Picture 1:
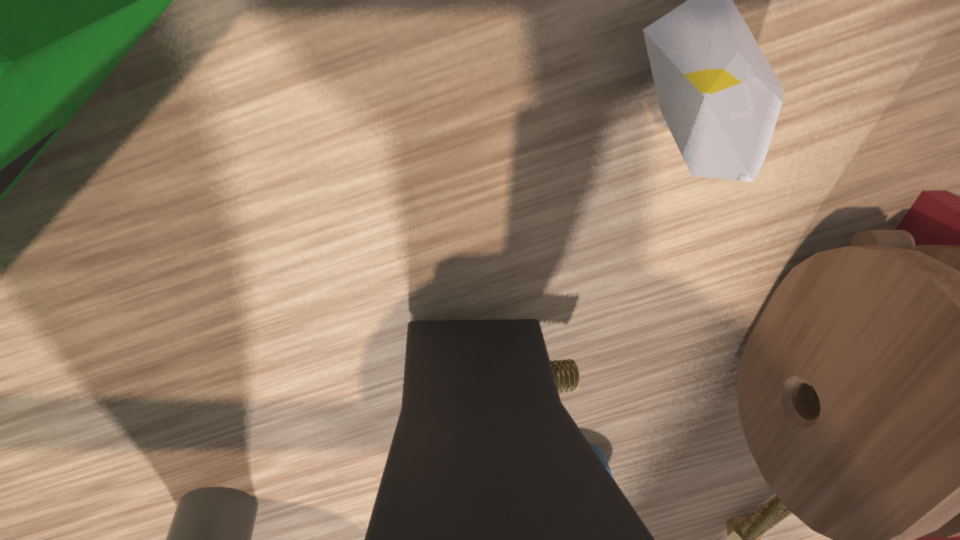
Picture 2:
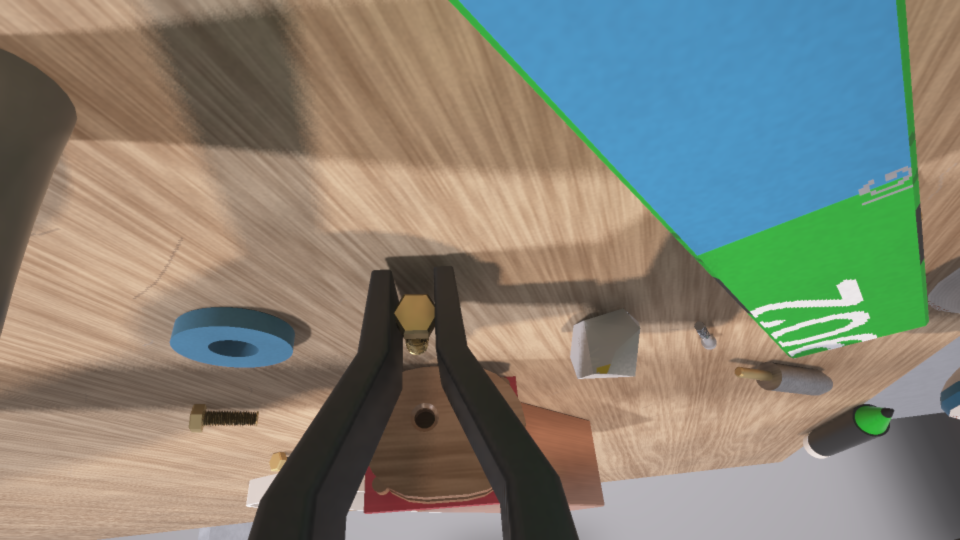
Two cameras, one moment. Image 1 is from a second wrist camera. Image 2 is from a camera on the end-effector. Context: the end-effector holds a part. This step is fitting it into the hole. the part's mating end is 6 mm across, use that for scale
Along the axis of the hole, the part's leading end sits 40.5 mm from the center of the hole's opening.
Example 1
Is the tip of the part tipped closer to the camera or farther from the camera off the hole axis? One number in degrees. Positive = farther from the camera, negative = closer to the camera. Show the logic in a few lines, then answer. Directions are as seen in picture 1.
If it were straight, the part would be seen about 71° from end-on
It's seen about 66° from end-on
Its rear end leans 71 - 66 = 5° closer to the camera, so its tip points farther from the camera
Answer: 5
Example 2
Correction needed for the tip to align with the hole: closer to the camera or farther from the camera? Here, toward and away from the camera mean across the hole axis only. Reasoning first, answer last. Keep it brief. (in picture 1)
Picture 1: tip at (573, 374), hole at (799, 401)
Picture 2: tip at (417, 344), hole at (424, 417)
Let g be the gap along the axis, d the offset away from picture 1's camera, and s the offset downward in picture 1
s ≈ -7.1 mm
In picture 1 it looks 34.4 mm out along the axis: 0.77 g + 0.64 d + 0.03 s = 34.4
In picture 2 it looks 1.4 mm across the axis (right is positive): -0.69 d - 0.73 s = 1.4
Solving: g = 40.4 mm, d = 5.5 mm
Answer: Closer
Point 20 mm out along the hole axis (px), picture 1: (699, 408)
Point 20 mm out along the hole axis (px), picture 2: (421, 400)
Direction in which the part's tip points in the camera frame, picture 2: [-0.10, 0.43, 0.90]
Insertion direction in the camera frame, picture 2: [-0.05, 0.50, 0.87]
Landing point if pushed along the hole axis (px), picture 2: (424, 389)
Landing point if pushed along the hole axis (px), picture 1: (770, 364)
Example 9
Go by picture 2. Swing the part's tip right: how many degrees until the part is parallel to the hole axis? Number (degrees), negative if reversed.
2
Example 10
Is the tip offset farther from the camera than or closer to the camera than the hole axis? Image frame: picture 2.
Farther
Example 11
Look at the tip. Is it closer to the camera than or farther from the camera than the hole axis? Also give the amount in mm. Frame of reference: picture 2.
Farther, 8.9 mm
